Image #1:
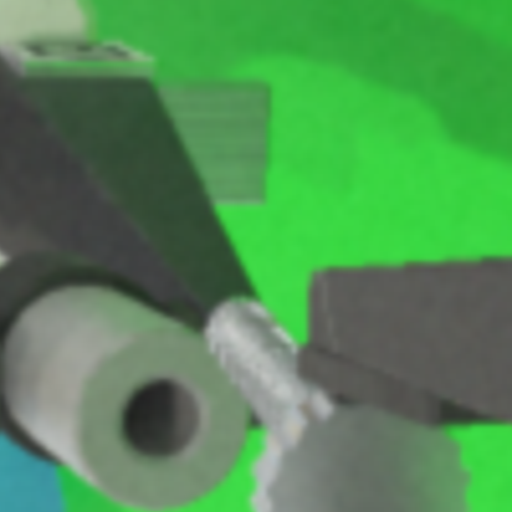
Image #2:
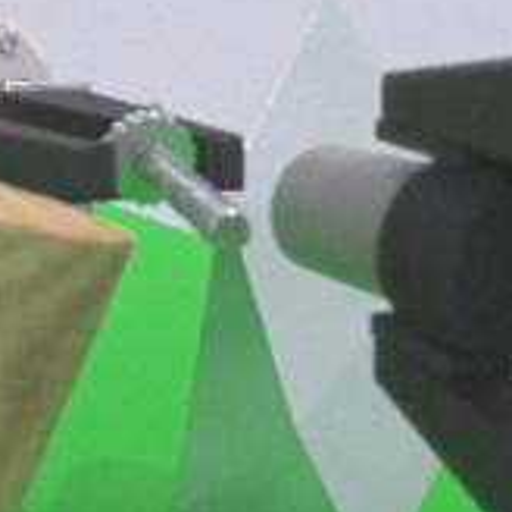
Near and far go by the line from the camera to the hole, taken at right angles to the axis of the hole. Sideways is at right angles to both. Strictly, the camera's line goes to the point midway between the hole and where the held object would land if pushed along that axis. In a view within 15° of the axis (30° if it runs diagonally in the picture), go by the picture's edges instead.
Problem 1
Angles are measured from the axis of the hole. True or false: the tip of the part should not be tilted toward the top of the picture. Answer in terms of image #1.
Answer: True

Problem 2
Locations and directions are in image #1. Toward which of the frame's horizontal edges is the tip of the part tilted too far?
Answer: Toward the top edge

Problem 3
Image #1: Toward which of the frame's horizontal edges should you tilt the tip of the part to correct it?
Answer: Toward the bottom edge

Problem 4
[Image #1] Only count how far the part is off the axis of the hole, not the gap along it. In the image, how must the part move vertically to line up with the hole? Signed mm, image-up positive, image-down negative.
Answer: -8.2 mm

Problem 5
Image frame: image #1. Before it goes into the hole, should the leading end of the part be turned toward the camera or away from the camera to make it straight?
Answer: toward
